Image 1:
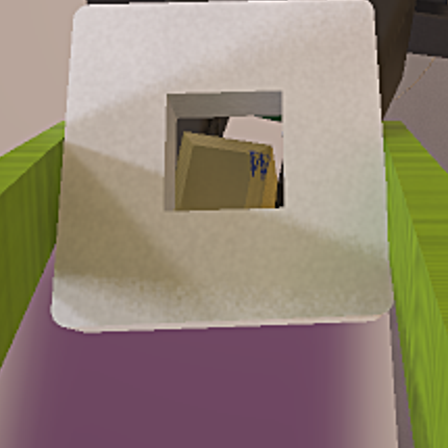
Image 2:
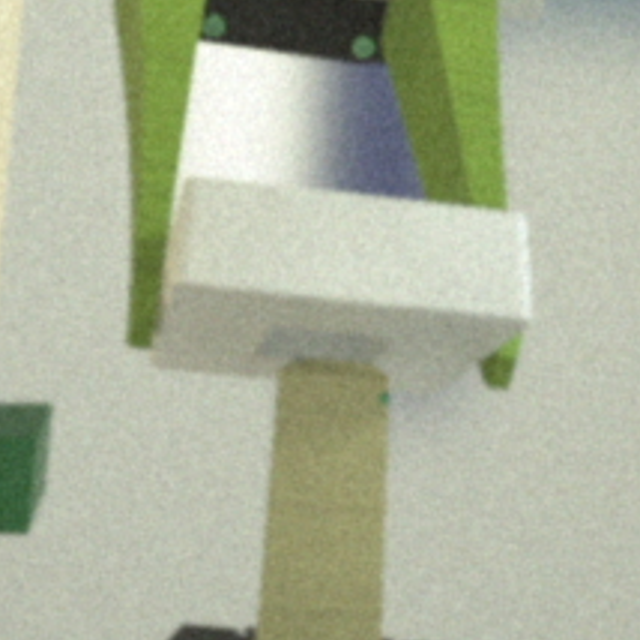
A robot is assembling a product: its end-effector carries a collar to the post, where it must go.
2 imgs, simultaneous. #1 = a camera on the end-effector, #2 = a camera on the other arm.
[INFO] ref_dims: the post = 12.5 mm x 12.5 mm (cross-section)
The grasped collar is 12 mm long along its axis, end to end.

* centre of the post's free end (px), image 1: [217, 180]
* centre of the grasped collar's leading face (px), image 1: [229, 169]
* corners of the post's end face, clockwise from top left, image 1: [193, 144], [254, 154], [242, 217], [179, 207]
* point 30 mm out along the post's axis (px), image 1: [191, 122]
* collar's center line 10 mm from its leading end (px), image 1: [225, 152]
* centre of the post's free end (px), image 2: [334, 368]
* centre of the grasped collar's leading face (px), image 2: [322, 347]
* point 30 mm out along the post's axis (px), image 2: [347, 132]
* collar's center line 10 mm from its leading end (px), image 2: [325, 262]
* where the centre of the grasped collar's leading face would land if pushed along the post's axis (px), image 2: [321, 365]
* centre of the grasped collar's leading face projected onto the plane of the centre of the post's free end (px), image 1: [230, 172]
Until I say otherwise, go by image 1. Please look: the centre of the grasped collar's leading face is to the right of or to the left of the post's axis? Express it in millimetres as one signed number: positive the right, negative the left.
1.7
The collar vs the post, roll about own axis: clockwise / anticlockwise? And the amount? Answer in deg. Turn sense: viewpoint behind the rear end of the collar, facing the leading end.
anticlockwise, 11°
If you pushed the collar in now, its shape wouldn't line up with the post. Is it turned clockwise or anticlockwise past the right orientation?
It's turned anticlockwise past it.
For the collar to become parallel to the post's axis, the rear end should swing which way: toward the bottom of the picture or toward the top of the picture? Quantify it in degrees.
0°
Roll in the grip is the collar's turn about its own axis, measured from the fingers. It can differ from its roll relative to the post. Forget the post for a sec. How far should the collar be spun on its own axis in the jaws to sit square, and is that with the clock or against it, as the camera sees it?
2 degrees with the clock
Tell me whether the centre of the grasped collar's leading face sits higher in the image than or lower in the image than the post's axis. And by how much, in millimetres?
higher, 1.0 mm
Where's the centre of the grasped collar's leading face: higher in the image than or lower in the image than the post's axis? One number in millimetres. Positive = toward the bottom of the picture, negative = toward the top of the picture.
-1.0
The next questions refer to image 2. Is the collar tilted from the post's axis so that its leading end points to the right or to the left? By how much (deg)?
right, 1°
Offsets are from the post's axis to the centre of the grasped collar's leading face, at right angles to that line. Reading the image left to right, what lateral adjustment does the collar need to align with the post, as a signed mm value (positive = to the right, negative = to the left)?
+1.6 mm
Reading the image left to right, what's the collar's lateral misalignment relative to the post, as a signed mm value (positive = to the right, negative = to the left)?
-1.6 mm
